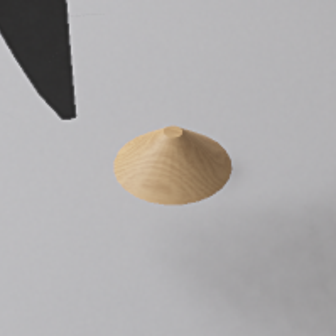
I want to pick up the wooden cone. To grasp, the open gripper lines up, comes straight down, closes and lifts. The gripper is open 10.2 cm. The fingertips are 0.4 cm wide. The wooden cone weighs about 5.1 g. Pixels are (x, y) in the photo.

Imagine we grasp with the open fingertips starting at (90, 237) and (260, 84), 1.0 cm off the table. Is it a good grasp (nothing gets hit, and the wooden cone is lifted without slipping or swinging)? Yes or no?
No
